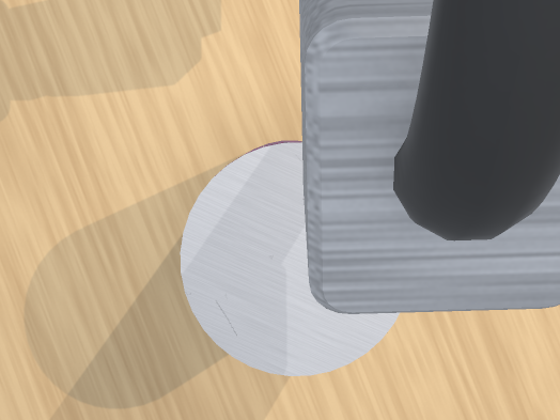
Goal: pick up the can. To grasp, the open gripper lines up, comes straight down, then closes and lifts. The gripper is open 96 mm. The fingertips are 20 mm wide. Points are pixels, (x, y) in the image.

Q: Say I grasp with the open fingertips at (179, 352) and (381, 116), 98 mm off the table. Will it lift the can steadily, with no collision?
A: Yes
